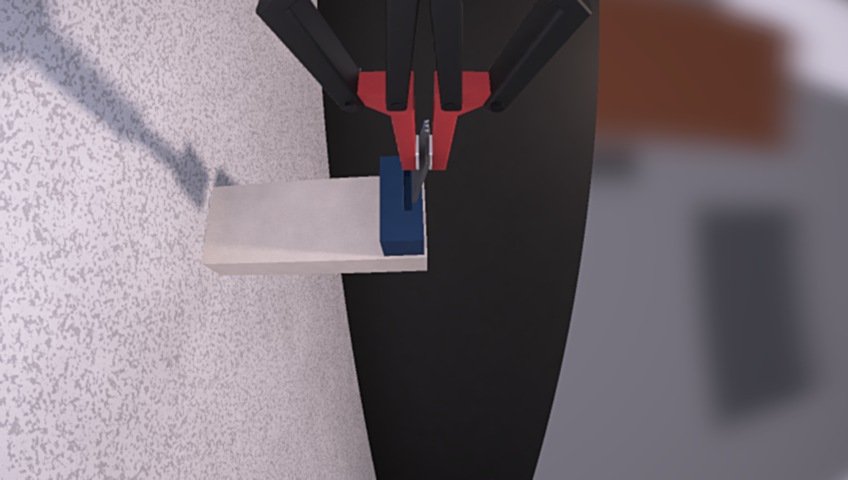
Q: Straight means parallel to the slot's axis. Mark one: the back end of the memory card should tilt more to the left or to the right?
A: left
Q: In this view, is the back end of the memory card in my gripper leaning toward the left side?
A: No
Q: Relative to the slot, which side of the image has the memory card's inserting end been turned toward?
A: Left
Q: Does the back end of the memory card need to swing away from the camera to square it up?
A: No
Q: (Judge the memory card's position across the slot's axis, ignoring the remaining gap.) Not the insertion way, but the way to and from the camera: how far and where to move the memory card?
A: 3.2 mm farther from the camera
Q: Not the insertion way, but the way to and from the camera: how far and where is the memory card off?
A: 3.2 mm too close to the camera
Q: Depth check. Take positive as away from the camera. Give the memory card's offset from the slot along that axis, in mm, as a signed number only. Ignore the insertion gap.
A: -3.2
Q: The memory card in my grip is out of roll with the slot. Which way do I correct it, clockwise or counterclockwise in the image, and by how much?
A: Counterclockwise, by 2°.
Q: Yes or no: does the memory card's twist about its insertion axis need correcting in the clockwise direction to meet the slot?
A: No
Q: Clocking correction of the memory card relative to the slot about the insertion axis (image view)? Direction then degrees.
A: CCW 2 deg
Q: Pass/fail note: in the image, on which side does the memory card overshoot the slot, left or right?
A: Right
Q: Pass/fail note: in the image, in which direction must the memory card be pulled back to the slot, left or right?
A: Left
